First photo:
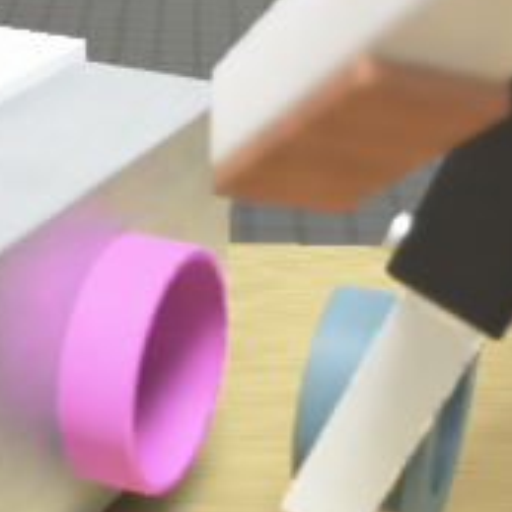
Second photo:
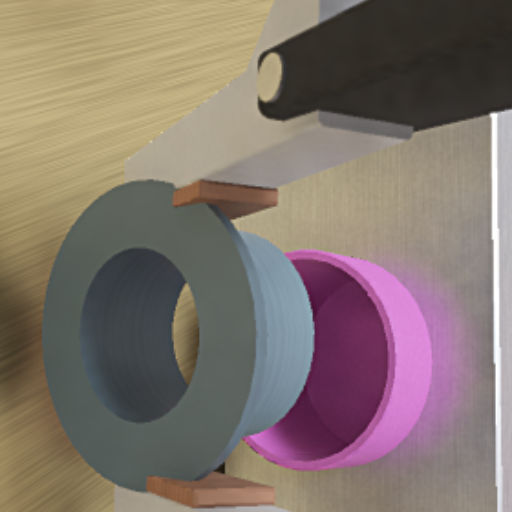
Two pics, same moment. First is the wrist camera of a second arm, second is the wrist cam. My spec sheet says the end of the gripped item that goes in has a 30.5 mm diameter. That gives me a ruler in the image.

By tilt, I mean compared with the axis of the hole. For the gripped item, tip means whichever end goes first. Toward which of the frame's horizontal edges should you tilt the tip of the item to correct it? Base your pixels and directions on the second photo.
Toward the bottom edge
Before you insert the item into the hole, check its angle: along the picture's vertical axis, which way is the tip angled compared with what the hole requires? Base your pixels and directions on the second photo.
Up
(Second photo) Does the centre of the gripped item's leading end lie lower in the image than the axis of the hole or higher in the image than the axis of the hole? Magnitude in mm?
higher, 3.3 mm
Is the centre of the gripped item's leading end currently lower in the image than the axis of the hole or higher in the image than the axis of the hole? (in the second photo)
higher
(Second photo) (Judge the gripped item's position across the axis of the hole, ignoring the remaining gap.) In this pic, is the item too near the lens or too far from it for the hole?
Too near
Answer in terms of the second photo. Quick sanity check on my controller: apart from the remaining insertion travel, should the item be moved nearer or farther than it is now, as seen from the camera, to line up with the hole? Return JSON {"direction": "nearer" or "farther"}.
{"direction": "farther"}
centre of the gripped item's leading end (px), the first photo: (322, 389)
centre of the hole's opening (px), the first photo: (181, 373)
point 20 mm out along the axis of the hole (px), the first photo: (307, 400)
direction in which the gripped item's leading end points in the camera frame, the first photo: [-0.95, -0.21, 0.22]
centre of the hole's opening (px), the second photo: (297, 358)
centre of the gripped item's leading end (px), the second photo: (228, 333)
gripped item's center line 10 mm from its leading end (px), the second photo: (181, 334)
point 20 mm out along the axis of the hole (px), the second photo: (221, 354)
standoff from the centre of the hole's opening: 23.0 mm
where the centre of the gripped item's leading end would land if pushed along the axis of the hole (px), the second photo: (316, 340)
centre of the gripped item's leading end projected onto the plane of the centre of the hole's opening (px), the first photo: (173, 357)
